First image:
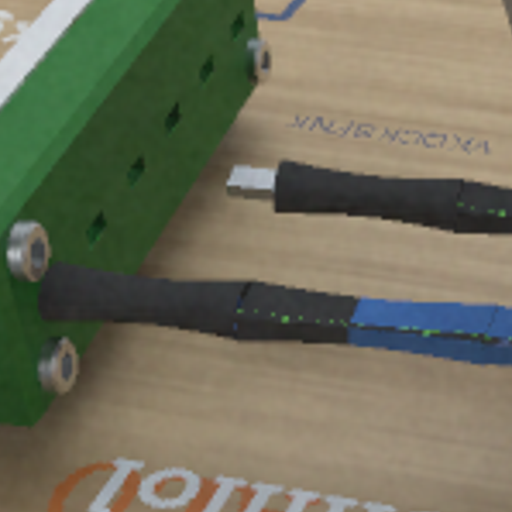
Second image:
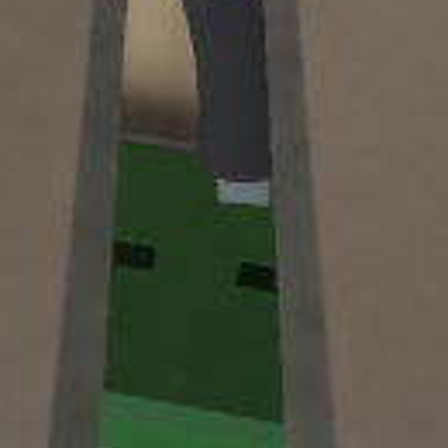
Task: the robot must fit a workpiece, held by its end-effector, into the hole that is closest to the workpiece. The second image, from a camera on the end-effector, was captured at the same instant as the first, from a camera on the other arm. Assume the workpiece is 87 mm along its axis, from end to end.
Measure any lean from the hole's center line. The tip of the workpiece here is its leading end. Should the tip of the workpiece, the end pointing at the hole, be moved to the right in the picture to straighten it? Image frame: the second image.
No

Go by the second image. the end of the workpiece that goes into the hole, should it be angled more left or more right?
left

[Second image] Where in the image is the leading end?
[245, 195]

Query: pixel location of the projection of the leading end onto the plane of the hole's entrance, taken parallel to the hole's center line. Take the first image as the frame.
[146, 173]

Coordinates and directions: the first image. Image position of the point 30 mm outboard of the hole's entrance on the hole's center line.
[358, 192]

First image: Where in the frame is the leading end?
[231, 181]

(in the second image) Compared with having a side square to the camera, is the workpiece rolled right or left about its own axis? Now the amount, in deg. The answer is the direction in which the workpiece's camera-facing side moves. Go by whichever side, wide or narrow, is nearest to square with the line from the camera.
Left, 12.5 deg

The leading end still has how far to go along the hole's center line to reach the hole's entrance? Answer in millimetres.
11.7 mm

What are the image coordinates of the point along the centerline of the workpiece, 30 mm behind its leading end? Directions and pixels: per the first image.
[457, 206]

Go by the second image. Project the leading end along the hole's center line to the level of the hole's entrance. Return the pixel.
[242, 255]

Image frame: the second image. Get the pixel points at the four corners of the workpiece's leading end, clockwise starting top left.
[222, 184], [271, 189], [269, 206], [219, 201]

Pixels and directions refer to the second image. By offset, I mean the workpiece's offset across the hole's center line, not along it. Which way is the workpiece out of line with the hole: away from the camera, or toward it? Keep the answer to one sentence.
It is out of line away from the camera.

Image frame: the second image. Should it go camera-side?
Yes.

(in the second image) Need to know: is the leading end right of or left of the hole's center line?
Left

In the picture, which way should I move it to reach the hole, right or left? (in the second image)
right

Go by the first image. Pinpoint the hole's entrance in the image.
[136, 172]

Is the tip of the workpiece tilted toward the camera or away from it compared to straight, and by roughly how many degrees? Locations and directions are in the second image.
Toward the camera, 5.2°

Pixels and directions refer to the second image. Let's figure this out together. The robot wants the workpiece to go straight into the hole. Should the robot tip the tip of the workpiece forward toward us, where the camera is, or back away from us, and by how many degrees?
Back away from us, 5.2 degrees.

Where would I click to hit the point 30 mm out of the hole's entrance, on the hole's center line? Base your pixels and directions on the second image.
[280, 106]

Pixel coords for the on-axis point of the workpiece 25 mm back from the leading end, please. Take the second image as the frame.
[229, 13]

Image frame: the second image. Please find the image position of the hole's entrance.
[265, 277]
